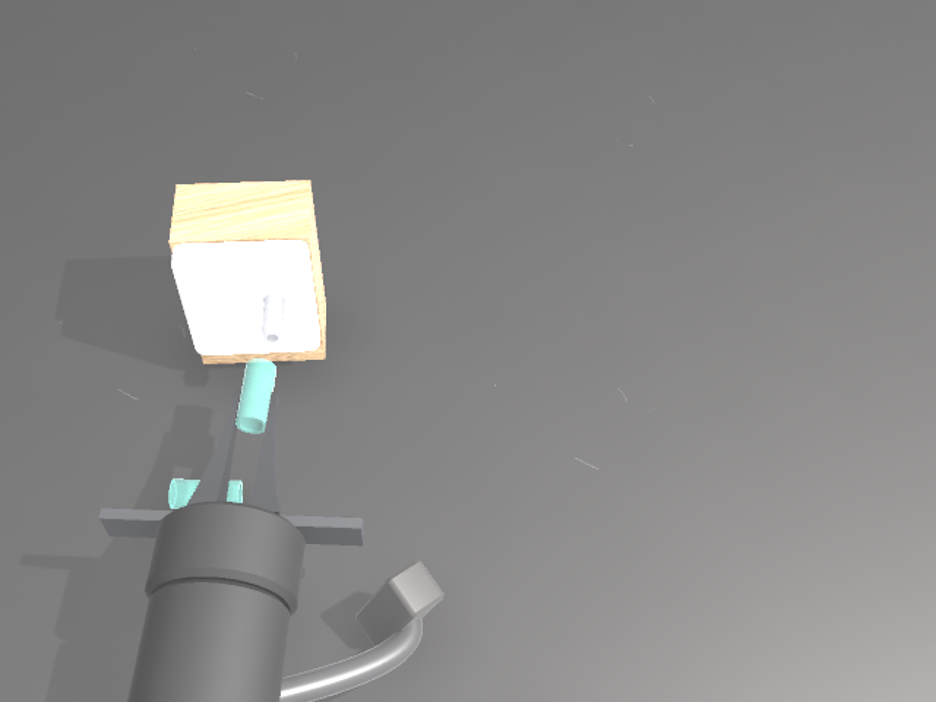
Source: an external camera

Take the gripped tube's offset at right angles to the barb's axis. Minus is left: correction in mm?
5 mm
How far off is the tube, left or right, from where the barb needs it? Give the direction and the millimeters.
5 mm left
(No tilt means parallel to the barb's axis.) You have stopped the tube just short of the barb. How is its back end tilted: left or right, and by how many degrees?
Left, 5°
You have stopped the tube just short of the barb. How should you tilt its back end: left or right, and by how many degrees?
Right, 5°
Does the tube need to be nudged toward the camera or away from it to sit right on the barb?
Toward it
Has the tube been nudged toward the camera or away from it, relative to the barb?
Away from it
